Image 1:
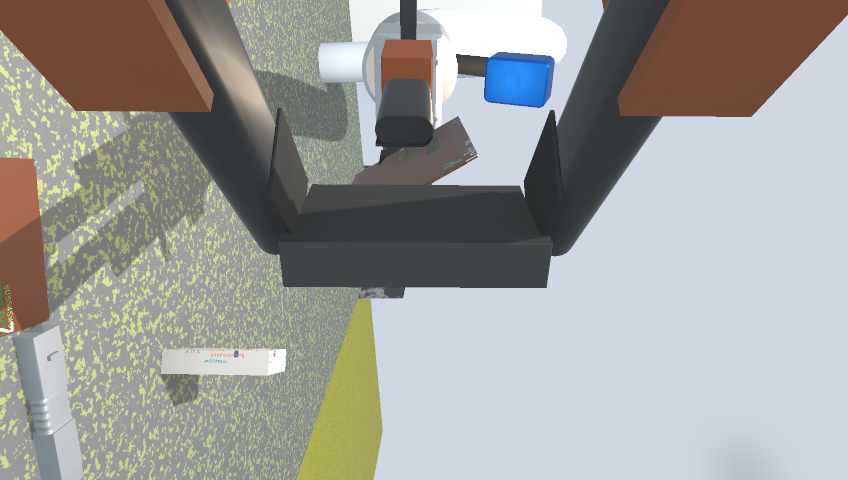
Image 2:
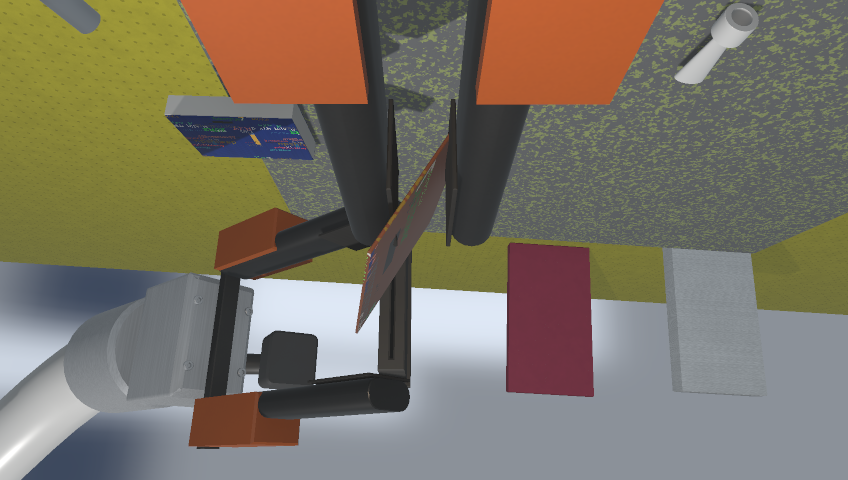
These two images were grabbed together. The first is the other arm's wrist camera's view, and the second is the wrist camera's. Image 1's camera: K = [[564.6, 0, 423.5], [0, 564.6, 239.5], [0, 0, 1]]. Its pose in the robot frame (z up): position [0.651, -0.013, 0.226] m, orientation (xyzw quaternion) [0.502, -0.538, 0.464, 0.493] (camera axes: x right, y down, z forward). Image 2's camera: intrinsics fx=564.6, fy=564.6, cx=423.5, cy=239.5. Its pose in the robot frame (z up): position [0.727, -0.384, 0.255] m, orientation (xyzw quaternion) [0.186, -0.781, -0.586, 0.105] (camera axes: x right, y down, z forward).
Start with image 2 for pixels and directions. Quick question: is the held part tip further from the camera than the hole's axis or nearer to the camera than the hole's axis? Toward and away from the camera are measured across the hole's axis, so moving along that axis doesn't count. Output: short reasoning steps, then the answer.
Image 2: tip at (394, 274), hole at (392, 286)
Image 1: tip at (401, 198), hole at (416, 199)
Let g be the gap along the axis, d the offset away from image 2's camera, and s the offset to the right in image 2
s ≈ 1.5 mm
In image 2 it looks 4.6 mm out along the axis: 0.29 g + 0.96 d - 0.01 s = 4.6
In image 1 it looks 0.1 mm out along the axis: 0.41 g + 0.15 d - 0.9 s = 0.1
Solving: g = 2.0 mm, d = 4.2 mm
Answer: Further
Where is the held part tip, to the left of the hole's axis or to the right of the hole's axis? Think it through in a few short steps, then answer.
Tip at (394, 274), hole at (392, 286)
Gap along the axis ≈ 2.1 mm
Pushed straight in, it lands at (395, 275)
Its miss has a component of 3.9 px to the right
Scale that way ≈ 2.61 px/mm
Offset = 3.9 / 2.61 = 1.5 mm
Answer: Right
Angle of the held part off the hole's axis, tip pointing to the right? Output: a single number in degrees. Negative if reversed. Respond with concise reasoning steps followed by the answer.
Tip at (394, 274)
50 mm back along its center line: (411, 222)
If it were straight, that would be at (387, 222)
The difference has a component of 23.1 px to the right
At about 3.34 px/mm, that's 23.1 / 3.34 = 6.9 mm
Its back end leans asin(6.9 / 50) = 8° that way, so its tip points to the left
Answer: -8
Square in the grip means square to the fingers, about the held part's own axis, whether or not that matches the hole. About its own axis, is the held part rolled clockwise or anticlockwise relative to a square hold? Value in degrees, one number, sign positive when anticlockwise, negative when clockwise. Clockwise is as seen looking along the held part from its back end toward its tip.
-30
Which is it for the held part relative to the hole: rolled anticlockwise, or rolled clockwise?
Clockwise
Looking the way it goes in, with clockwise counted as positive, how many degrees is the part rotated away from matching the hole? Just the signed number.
+30
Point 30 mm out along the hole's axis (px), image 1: (416, 164)
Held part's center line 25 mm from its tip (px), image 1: (403, 179)
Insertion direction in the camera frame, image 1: [0.01, 0.47, -0.88]
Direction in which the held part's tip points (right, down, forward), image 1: [0.01, 0.34, -0.94]
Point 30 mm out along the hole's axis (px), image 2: (388, 260)
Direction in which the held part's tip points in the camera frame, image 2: [-0.14, 0.36, 0.92]
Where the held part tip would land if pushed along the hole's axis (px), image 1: (401, 201)
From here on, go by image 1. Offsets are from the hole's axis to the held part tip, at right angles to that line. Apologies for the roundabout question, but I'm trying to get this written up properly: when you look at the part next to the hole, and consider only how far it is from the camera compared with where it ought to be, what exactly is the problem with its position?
It's too far from the camera
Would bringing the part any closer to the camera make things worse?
No
